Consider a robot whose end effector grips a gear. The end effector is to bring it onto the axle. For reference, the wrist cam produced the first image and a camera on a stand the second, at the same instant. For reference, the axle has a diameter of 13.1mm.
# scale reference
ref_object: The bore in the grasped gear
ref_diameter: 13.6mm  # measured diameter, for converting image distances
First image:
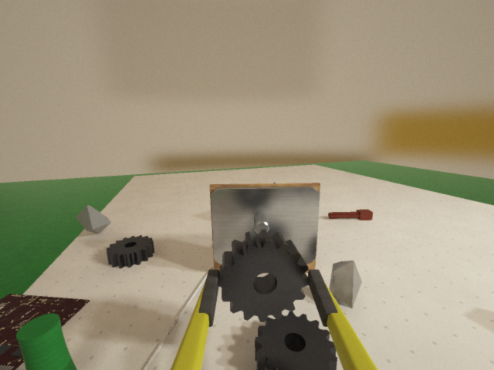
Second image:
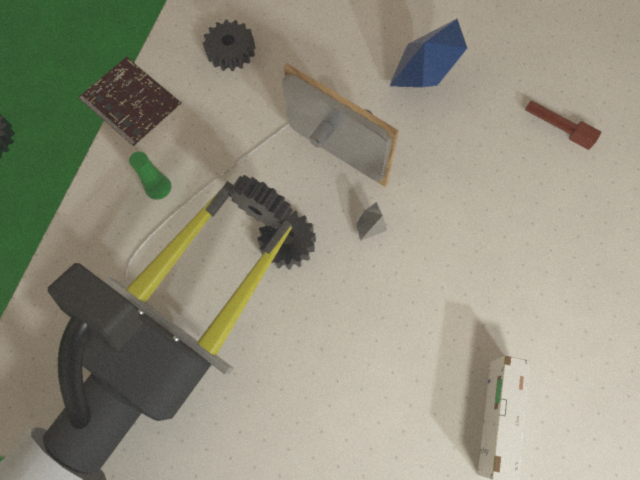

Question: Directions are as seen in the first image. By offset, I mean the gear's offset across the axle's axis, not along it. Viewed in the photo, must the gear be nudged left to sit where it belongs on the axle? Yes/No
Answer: No
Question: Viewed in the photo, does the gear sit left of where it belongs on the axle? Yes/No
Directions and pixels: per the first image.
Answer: Yes
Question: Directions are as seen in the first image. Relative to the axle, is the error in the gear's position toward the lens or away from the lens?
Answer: Toward the lens
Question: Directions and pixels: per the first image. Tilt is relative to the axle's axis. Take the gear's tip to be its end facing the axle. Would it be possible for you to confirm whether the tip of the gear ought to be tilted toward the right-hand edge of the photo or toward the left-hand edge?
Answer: It ought to be tilted toward the right-hand edge.
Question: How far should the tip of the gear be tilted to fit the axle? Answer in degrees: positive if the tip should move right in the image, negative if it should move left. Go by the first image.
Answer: +5°
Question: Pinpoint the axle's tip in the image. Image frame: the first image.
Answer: [261, 228]
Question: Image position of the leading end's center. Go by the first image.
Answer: [260, 267]
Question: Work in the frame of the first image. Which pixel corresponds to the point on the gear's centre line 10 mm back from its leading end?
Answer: [263, 277]
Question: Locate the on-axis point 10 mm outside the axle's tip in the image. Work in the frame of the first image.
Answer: [262, 233]
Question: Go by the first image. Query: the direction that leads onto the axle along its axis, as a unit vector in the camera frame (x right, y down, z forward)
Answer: [0.00, -0.23, 0.97]
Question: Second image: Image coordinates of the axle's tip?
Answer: [314, 143]
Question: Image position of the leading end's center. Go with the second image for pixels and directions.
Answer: [265, 194]
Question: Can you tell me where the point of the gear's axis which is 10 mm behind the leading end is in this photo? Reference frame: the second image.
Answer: [259, 204]
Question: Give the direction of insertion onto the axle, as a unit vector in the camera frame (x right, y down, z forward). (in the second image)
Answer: [0.58, -0.77, 0.26]
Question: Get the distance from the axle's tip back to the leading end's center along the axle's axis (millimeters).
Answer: 61.1
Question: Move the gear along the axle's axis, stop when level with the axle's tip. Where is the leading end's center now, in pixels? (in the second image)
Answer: [310, 139]
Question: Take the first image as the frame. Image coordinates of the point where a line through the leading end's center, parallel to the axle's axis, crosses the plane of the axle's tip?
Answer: [256, 227]
